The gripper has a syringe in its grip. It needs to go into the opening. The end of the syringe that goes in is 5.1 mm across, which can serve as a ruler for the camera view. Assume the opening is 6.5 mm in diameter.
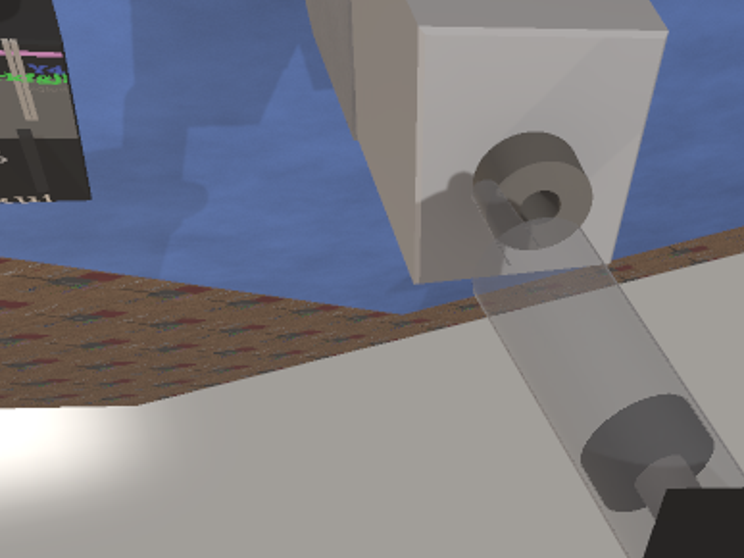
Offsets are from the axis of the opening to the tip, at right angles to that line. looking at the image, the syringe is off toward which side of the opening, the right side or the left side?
the left side

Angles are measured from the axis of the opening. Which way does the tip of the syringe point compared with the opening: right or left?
Left

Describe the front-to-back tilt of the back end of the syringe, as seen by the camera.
Leaning away from the camera

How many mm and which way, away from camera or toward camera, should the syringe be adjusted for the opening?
7.7 mm away from the camera.

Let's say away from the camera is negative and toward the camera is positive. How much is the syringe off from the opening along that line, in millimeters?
+7.7 mm
